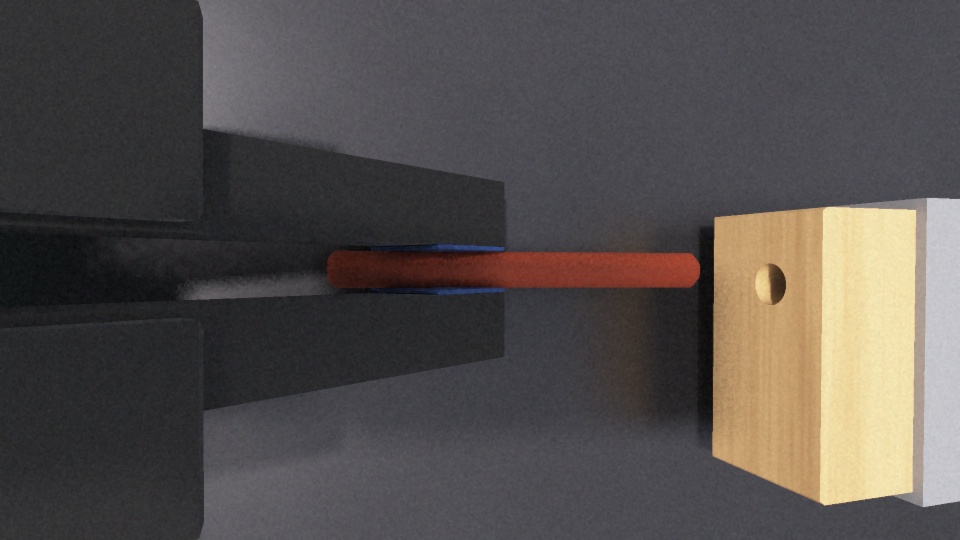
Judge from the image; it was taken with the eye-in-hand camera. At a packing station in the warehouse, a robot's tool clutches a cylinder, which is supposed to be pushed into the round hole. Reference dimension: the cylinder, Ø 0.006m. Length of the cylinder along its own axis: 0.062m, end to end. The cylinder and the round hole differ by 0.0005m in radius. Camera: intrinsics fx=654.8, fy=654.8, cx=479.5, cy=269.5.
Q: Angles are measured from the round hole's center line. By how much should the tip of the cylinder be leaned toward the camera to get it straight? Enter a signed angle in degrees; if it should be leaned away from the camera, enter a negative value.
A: -10°
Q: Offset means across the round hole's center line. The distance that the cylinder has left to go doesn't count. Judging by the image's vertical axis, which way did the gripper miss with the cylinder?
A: Up
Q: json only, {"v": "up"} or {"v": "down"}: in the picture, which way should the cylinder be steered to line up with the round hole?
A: {"v": "down"}
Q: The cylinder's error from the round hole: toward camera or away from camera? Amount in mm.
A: Away from camera, 8.1 mm.
